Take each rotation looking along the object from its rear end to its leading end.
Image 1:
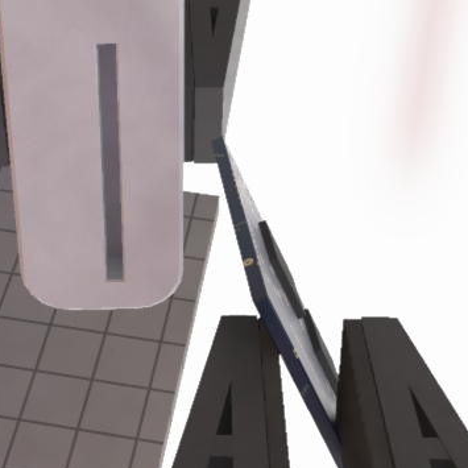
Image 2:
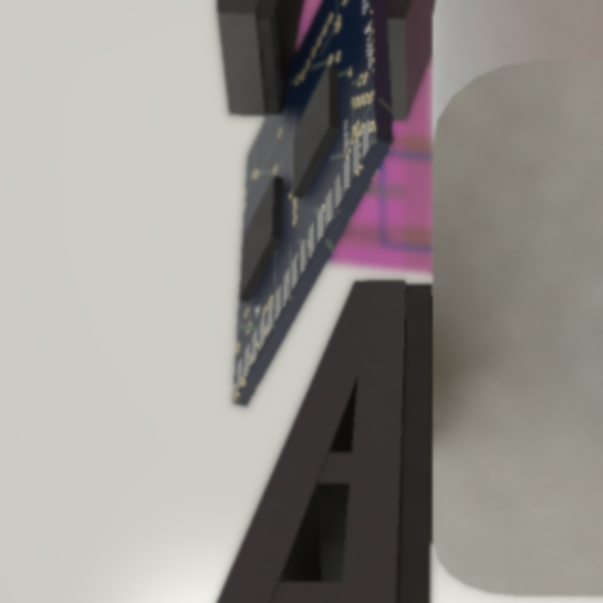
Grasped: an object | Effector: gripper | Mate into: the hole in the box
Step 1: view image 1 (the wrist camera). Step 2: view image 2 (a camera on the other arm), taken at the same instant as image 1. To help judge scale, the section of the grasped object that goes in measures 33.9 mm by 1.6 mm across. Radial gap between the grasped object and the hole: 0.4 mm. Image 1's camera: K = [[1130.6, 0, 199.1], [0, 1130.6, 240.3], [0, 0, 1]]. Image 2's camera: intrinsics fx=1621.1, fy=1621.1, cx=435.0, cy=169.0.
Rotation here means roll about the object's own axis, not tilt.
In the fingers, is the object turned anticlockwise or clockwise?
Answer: anticlockwise
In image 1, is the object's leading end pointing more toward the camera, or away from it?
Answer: away
